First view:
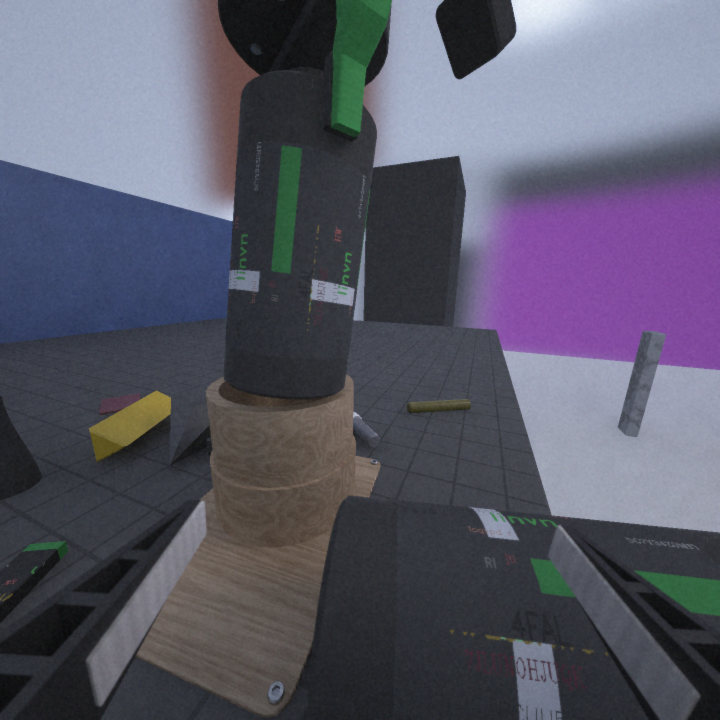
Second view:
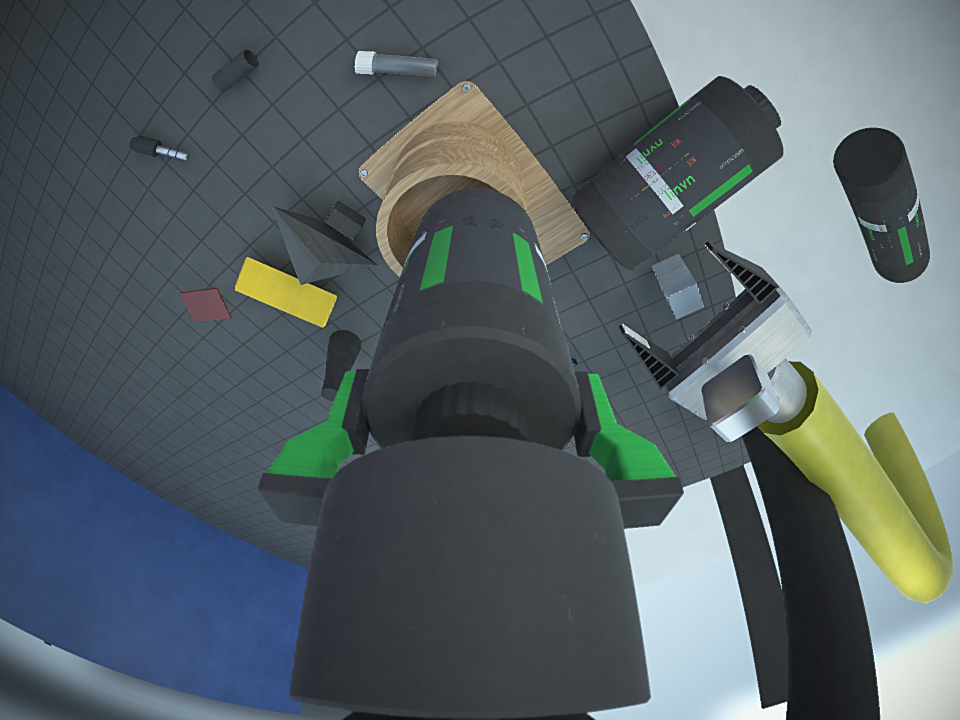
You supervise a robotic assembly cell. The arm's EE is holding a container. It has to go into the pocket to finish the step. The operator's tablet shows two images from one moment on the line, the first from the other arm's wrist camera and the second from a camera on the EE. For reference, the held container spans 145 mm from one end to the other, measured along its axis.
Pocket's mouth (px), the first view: (284, 382)
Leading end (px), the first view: (286, 382)
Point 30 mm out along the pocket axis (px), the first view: (281, 334)
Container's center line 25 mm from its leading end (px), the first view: (291, 338)
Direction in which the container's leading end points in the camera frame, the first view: [-0.13, 0.98, 0.16]
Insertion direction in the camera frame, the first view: [-0.02, 0.97, 0.25]
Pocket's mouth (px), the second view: (452, 235)
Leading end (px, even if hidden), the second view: (476, 244)
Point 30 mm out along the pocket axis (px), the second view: (449, 265)
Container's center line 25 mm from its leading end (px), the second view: (475, 263)
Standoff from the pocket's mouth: 4.6 mm
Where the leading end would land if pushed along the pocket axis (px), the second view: (476, 240)
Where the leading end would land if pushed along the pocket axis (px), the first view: (287, 390)

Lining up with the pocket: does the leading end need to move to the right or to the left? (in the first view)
Left

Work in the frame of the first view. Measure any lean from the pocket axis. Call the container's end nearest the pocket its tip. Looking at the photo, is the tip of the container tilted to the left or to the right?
To the left.

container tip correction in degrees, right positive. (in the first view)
8

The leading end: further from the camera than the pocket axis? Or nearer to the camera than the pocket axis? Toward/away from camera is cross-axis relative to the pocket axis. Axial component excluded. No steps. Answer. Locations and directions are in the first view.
Nearer

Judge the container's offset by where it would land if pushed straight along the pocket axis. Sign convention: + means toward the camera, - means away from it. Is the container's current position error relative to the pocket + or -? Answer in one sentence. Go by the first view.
The error is +.

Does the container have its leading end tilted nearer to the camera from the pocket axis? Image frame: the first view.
Yes
